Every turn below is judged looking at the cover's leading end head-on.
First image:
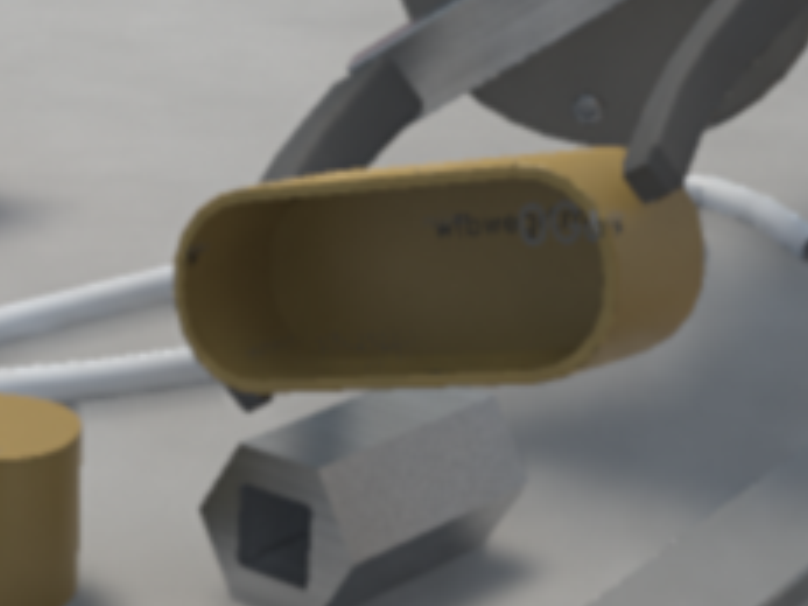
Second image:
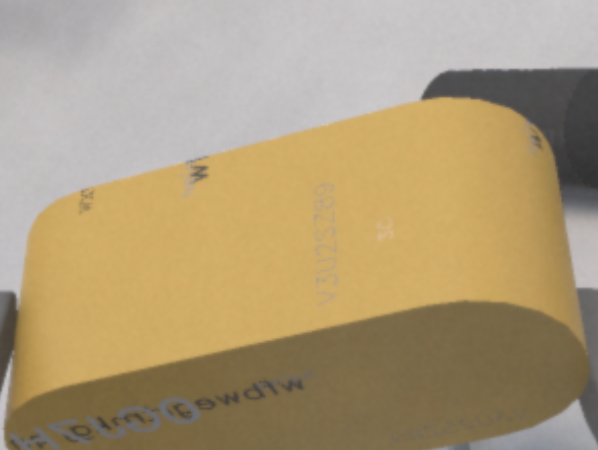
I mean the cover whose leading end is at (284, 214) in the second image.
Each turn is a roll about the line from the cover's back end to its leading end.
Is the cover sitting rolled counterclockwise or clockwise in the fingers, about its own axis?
Clockwise

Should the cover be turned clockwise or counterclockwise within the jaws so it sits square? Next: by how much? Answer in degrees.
Counterclockwise, 22°
